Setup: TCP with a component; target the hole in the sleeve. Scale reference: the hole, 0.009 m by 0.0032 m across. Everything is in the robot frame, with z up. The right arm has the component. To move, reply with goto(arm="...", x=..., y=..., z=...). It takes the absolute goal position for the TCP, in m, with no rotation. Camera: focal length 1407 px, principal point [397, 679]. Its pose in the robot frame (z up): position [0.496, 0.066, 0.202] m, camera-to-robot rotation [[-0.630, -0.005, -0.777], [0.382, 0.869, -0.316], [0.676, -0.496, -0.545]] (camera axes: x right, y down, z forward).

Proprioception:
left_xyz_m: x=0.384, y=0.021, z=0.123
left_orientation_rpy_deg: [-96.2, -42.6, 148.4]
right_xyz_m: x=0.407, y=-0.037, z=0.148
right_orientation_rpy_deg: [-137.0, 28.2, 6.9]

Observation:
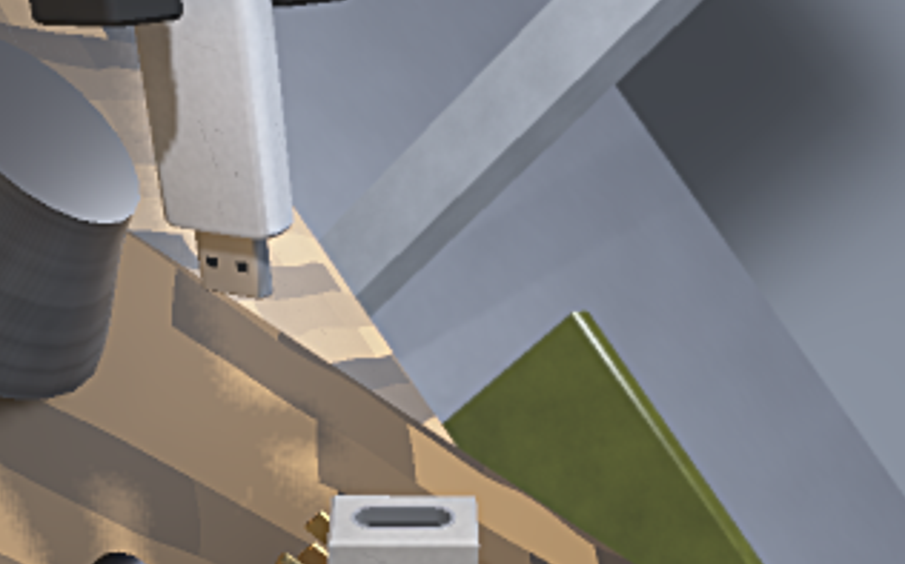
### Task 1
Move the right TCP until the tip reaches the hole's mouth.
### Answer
goto(arm="right", x=0.408, y=-0.004, z=0.155)
